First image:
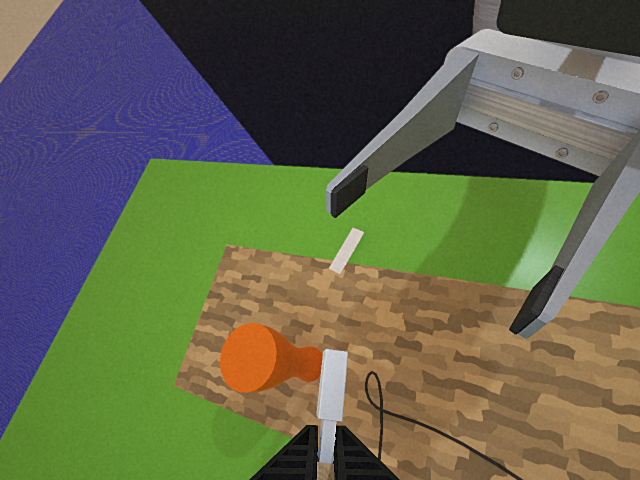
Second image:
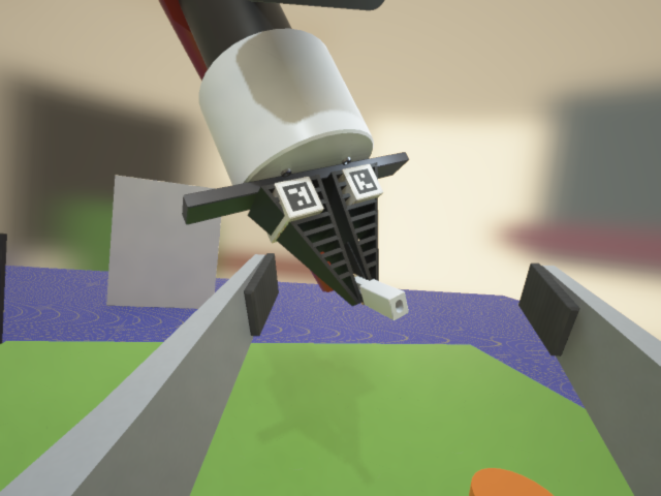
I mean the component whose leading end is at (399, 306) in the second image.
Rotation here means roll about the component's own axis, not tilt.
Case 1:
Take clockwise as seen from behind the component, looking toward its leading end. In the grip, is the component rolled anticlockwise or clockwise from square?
clockwise

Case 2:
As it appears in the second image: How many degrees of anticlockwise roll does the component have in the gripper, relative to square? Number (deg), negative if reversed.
+5
